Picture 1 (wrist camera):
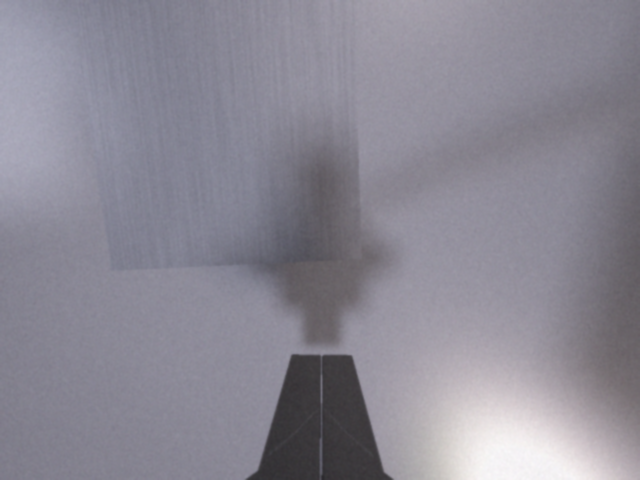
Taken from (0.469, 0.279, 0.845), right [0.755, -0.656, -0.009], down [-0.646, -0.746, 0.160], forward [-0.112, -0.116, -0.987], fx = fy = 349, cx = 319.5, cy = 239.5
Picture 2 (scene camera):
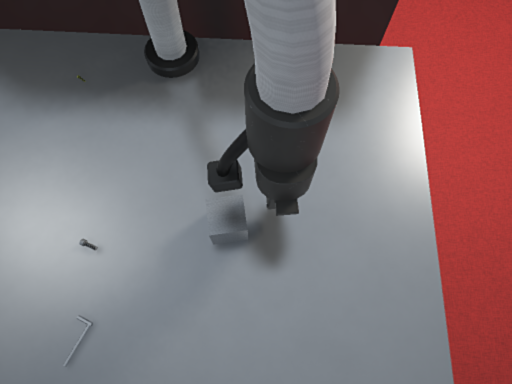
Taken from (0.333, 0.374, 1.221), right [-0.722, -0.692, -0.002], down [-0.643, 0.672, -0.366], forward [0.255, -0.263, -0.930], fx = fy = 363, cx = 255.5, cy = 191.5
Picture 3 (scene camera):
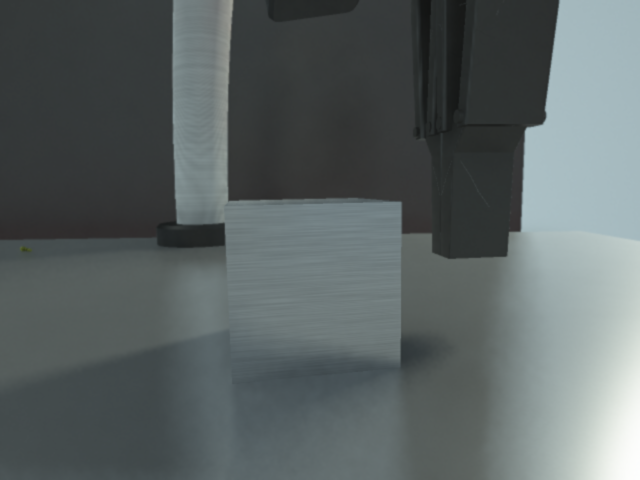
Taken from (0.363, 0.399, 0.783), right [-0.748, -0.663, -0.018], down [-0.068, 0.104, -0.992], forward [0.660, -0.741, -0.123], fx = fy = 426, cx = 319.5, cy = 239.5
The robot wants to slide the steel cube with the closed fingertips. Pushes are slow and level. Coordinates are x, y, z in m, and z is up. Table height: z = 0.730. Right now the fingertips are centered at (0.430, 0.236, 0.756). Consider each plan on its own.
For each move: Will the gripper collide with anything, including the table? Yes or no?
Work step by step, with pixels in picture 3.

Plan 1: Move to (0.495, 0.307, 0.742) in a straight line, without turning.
Path of the gripper's tip: (468, 254) to (223, 300)
Height above the table: 0.026 m to 0.012 m
After 0.031 m, a finger hits the steel cube at (367, 199).
Answer: Yes

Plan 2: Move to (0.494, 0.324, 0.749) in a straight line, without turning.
Path of the gripper's tip: (468, 254) to (180, 289)
Height above the table: 0.026 m to 0.019 m
After 0.031 m, a finger hits the steel cube at (369, 199).
Answer: Yes

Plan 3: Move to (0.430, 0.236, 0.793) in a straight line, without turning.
Path of the gripper's tip: (468, 254) to (470, 160)
Height above the table: 0.026 m to 0.063 m
Nothing is in the way.
Answer: No

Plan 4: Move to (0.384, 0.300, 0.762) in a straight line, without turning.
Path of the gripper's tip: (468, 254) to (559, 285)
Height above the table: 0.026 m to 0.032 m
Nothing is in the way.
Answer: No

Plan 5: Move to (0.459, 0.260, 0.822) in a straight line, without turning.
Path of the gripper's tip: (468, 254) to (374, 84)
Height above the table: 0.026 m to 0.092 m
Nothing is in the way.
Answer: No
